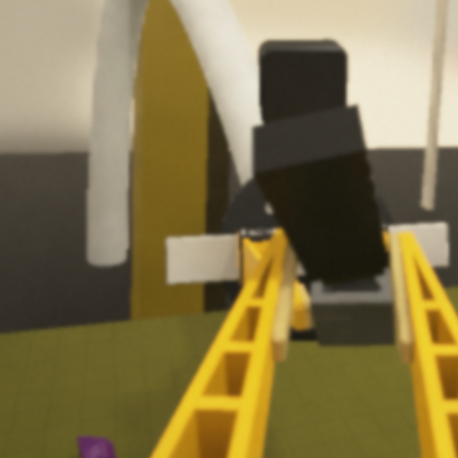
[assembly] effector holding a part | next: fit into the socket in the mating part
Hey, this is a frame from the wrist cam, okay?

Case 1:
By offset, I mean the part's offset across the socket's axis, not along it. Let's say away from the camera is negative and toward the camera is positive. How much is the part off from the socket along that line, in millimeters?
+6 mm

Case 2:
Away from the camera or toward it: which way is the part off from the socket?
toward

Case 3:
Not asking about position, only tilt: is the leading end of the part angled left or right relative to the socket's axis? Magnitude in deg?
7° right

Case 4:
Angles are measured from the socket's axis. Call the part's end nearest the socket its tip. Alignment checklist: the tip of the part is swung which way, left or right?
right

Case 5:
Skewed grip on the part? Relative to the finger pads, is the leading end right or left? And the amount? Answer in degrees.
11° right

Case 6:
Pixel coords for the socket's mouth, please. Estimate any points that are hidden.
(351, 281)

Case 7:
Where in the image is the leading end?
(352, 271)

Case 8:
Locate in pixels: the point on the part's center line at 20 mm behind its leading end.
(335, 219)

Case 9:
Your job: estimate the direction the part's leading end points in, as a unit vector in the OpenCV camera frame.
[0.20, 0.69, 0.69]

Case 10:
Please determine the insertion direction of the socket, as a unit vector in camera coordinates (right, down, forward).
[0.08, 0.70, 0.71]

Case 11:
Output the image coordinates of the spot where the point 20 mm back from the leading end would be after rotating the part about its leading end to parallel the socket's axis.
(347, 218)

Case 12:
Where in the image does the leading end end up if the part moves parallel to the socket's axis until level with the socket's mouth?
(356, 302)

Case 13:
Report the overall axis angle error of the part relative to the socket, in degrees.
7
